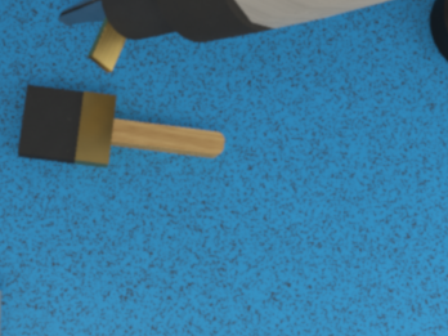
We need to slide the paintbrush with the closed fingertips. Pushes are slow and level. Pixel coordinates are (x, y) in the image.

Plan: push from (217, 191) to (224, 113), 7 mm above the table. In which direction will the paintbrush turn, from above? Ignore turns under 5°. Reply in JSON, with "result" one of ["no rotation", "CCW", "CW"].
{"result": "CCW"}

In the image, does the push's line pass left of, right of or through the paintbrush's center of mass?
Right of it

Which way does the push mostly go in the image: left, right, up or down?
up
